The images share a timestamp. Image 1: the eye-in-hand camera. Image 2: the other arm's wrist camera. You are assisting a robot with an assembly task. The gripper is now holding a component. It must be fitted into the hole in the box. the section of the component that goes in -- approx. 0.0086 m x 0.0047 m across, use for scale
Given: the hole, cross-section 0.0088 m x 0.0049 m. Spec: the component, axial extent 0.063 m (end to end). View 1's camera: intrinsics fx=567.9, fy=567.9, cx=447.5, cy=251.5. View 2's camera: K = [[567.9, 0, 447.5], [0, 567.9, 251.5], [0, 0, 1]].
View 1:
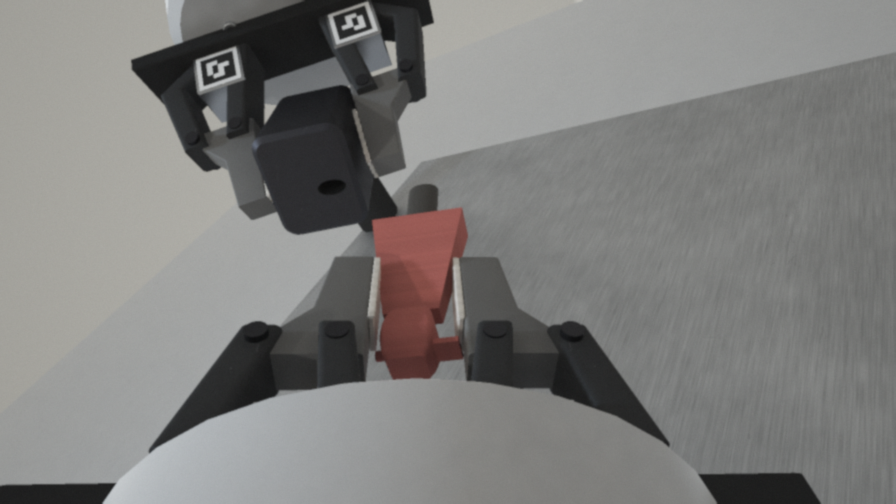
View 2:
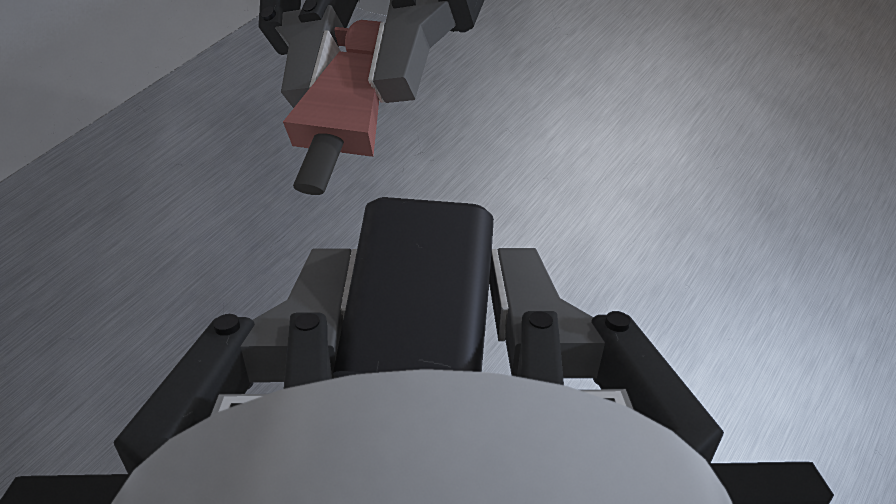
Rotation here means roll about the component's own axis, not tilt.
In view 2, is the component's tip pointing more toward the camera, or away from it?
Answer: Toward
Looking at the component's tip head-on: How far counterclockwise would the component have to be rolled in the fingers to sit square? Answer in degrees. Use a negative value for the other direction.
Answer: 13
